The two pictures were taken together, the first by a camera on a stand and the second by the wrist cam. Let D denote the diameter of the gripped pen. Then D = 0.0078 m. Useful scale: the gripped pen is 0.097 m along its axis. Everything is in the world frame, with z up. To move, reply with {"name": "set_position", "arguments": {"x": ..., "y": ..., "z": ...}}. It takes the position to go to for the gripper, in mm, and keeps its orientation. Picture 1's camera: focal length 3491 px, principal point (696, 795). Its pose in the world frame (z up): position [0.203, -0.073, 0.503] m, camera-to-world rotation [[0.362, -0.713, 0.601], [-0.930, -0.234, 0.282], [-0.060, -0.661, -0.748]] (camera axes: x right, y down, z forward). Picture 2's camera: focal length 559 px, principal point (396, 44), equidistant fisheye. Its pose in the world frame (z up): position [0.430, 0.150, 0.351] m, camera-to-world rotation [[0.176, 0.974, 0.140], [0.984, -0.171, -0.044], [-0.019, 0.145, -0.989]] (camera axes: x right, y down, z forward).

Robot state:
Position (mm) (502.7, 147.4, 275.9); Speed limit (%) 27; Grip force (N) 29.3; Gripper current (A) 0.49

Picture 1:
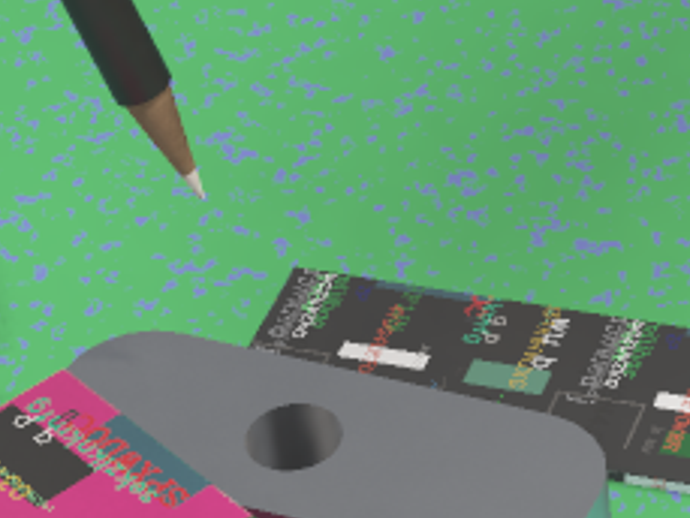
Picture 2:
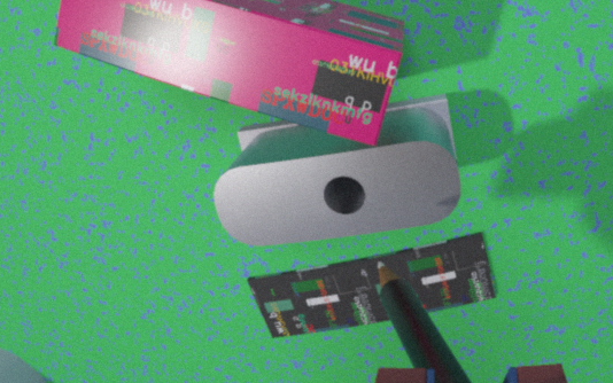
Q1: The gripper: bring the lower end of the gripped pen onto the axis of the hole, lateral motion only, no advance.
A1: {"name": "set_position", "arguments": {"x": 495.6, "y": 136.1, "z": 275.9}}
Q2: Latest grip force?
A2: 29.3 N
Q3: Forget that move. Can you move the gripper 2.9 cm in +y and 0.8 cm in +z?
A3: {"name": "set_position", "arguments": {"x": 502.7, "y": 176.4, "z": 283.9}}
